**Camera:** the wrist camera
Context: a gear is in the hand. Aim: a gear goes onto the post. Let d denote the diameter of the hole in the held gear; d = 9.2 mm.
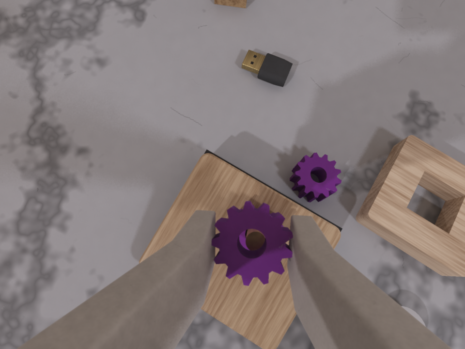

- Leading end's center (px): (252, 237)
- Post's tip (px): (255, 241)
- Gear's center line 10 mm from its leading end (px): (251, 241)
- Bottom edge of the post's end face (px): (255, 252)
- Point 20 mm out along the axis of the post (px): (256, 251)
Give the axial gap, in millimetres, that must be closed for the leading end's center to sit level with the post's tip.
Hard to tell when looking along the axis: roughly 1 to 14 mm. A side view would settle it.
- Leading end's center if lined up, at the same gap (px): (255, 244)
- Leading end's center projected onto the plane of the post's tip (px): (252, 235)
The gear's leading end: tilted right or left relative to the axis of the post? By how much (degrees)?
0°
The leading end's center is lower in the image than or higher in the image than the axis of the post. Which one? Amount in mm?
2.5 mm higher
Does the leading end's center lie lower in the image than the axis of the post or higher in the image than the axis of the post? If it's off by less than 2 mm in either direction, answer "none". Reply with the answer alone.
Higher
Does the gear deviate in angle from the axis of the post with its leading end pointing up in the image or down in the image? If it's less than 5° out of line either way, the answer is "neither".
neither
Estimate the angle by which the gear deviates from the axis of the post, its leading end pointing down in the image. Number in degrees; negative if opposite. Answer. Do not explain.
-1
